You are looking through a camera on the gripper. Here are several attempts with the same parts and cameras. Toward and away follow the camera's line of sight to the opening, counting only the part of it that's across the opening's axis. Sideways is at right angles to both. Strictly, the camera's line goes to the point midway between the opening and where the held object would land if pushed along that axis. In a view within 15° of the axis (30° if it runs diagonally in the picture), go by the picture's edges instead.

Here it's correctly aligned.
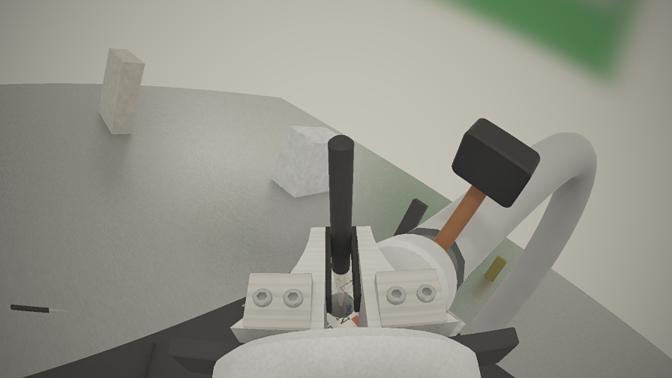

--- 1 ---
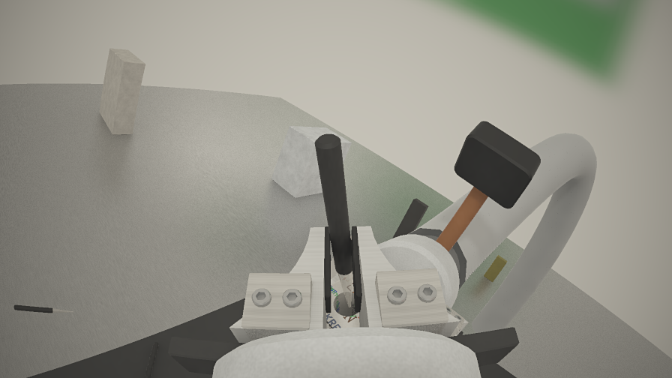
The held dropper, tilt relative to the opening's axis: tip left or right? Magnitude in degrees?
Right, 5 degrees
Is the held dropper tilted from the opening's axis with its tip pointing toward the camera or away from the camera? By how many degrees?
Toward, 1 degree
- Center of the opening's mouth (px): (347, 303)
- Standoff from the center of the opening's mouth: 4.0 mm

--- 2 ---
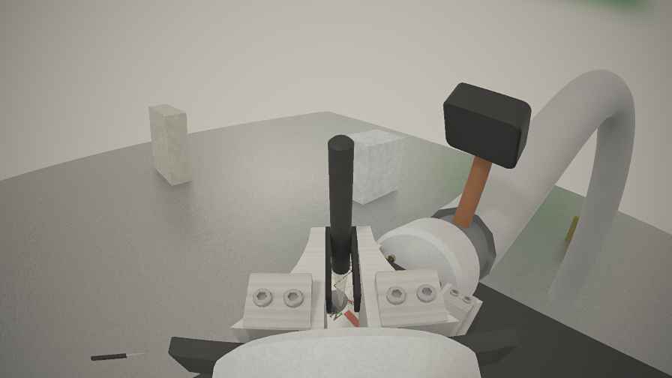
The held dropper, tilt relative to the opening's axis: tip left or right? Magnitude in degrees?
Left, 15 degrees
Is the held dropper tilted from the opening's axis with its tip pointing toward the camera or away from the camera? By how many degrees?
Away, 10 degrees
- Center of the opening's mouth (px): (334, 302)
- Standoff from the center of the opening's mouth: 2.3 mm

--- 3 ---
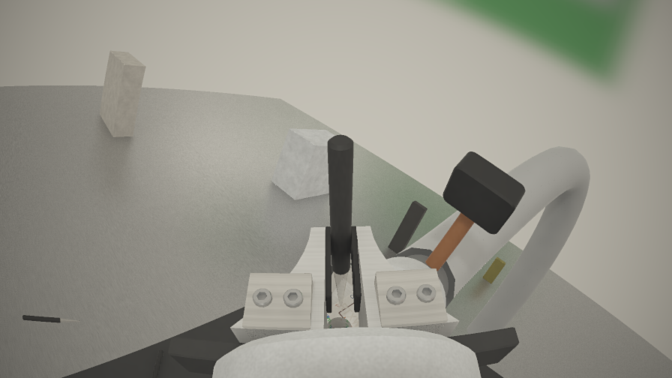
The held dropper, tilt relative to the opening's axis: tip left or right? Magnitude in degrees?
0 degrees
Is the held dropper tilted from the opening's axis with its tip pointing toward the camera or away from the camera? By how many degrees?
0 degrees
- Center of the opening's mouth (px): (339, 328)
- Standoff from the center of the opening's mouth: 28.4 mm

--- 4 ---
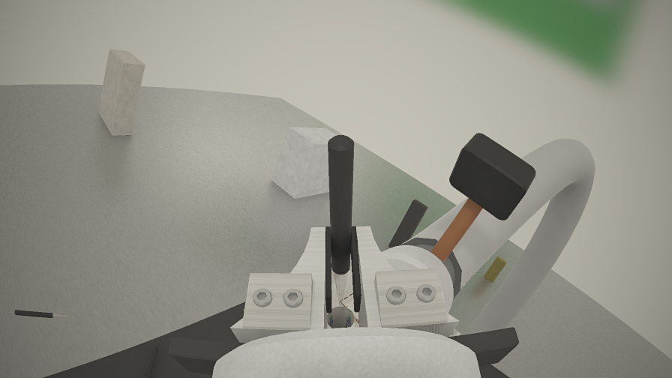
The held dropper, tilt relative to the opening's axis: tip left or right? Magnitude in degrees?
0 degrees
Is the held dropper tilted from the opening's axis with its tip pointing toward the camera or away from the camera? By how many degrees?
0 degrees
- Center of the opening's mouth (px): (340, 318)
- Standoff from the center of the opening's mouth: 10.9 mm

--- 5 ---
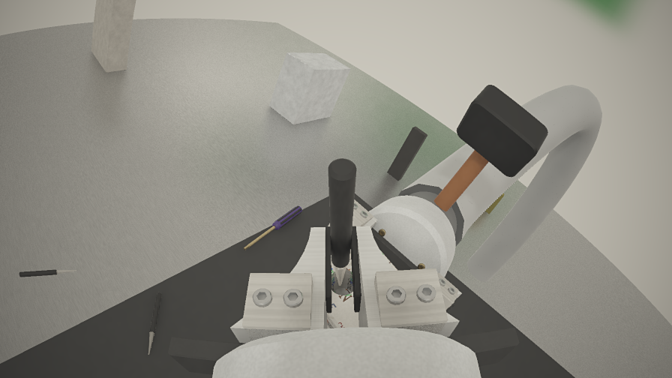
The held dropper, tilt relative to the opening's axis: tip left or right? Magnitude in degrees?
0 degrees
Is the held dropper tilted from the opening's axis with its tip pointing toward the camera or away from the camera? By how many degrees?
0 degrees
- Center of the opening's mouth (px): (343, 282)
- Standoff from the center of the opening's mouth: 0.2 mm

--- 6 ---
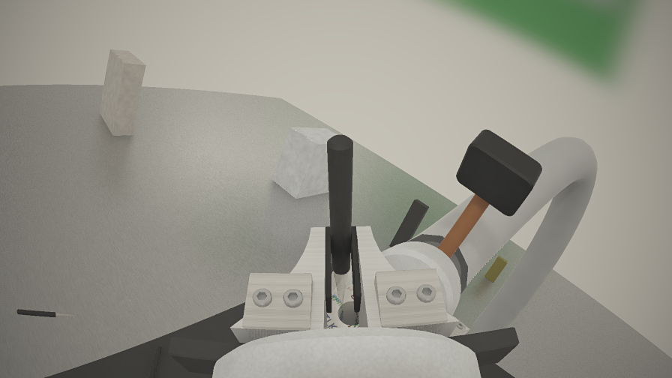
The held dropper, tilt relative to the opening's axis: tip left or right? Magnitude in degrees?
0 degrees
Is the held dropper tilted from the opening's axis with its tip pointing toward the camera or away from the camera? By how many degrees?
0 degrees
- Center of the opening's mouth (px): (351, 313)
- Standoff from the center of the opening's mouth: 9.2 mm

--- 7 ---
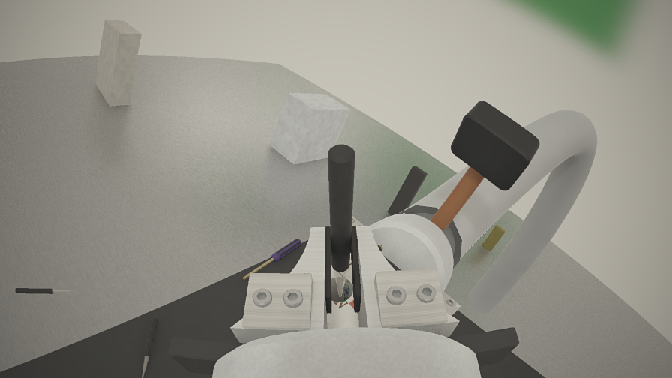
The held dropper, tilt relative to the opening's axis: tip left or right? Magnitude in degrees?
0 degrees
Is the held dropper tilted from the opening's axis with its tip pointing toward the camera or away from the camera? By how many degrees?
0 degrees
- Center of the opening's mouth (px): (339, 289)
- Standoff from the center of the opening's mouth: 0.5 mm
